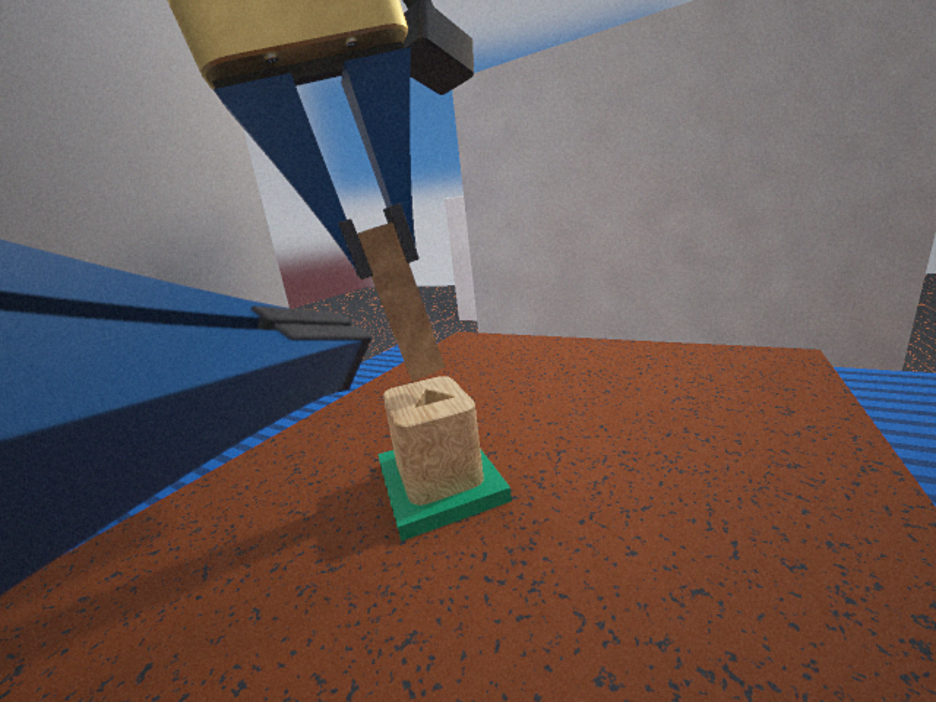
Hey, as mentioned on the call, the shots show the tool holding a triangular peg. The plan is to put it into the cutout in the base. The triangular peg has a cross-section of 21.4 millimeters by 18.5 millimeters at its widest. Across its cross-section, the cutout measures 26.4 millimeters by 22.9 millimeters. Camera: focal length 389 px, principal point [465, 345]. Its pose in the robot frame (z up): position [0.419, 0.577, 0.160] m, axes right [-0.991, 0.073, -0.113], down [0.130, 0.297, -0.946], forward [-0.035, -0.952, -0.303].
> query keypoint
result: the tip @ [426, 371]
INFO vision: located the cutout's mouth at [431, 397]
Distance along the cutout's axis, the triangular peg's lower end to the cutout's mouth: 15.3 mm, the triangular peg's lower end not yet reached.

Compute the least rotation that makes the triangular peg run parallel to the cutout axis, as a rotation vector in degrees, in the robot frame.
[3, -10, 0]
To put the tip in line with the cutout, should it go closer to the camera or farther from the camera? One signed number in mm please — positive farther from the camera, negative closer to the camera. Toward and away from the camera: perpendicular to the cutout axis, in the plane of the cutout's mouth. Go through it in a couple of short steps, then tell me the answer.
Tip at [426, 371], cutout at [431, 397]
Gap along the axis ≈ 15.3 mm
Pushed straight in, it lands at [429, 394]
Its miss has a component of 3.0 px farther from the camera
Scale that way ≈ 0.68 px/mm
Offset = 3.0 / 0.68 = 4.4 mm
Final answer: -4.4
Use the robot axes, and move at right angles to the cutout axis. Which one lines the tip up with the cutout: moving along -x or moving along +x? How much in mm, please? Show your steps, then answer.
Move right ≈ 0.9 mm, along [-1.00, -0.08, 0.00]
Move farther from the camera ≈ -4.5 mm, along [0.08, -1.00, 0.00]
x: 0.9 × -1.0 + -4.5 × 0.08 = -1.3 mm
Final answer: 1.3 mm -x
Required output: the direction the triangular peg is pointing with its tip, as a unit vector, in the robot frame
[-0.18, -0.05, -0.98]
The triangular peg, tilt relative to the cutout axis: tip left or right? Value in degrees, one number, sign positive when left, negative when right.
-10
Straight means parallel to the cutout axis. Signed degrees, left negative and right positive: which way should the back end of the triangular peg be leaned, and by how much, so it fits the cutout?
+10°
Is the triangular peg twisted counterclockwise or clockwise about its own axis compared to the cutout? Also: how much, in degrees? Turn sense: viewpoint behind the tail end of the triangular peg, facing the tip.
0°
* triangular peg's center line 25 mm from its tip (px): [412, 334]
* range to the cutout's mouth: 23.8 cm
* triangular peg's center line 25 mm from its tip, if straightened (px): [420, 331]
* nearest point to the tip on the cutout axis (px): [428, 373]
